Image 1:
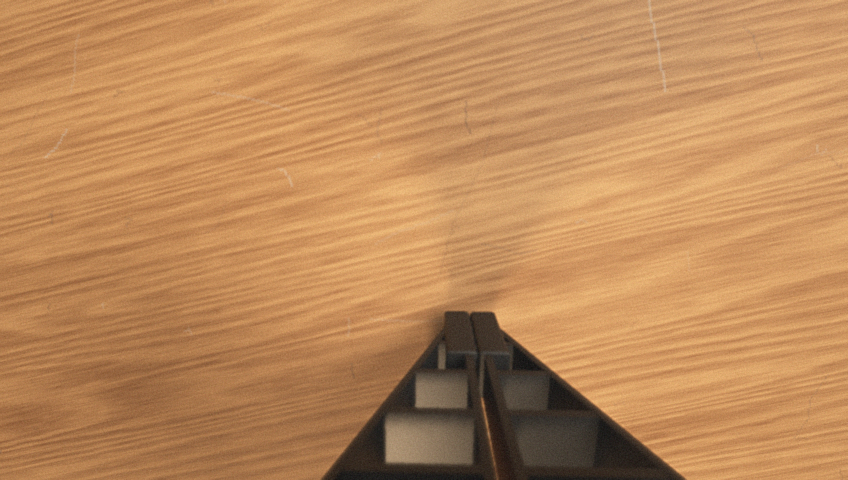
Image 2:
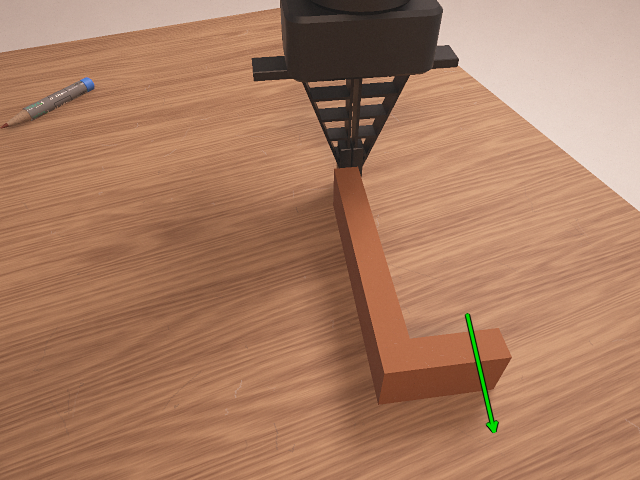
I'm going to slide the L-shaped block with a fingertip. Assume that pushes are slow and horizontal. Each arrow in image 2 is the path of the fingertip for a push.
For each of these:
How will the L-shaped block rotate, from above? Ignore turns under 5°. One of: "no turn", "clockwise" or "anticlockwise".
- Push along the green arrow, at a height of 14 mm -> clockwise
